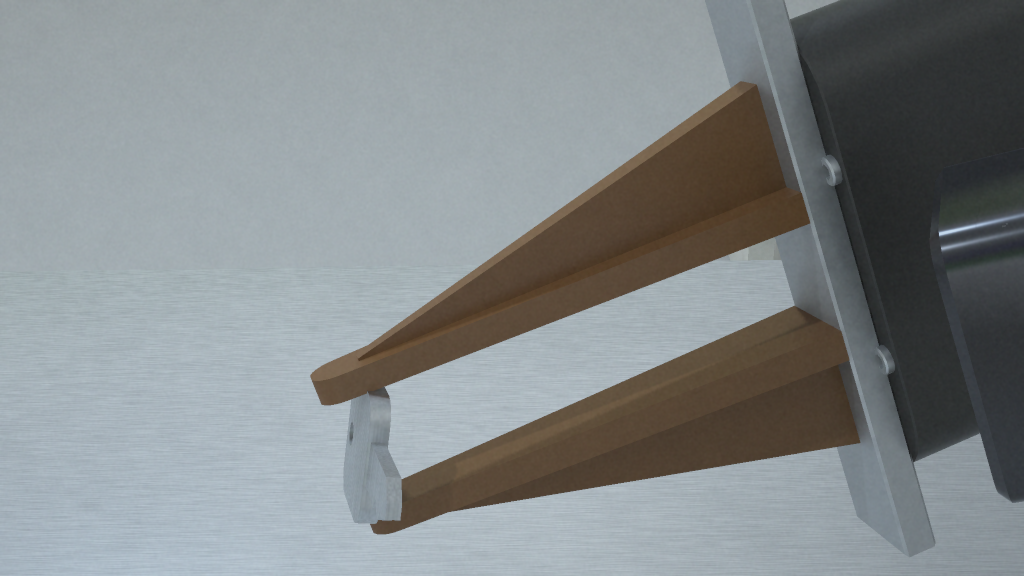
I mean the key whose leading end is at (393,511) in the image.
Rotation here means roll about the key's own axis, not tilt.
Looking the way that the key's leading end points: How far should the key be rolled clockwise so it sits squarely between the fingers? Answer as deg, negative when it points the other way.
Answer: 27
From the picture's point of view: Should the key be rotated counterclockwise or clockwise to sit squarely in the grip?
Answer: Counterclockwise
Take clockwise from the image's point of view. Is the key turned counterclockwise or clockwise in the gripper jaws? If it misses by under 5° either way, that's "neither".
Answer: Clockwise
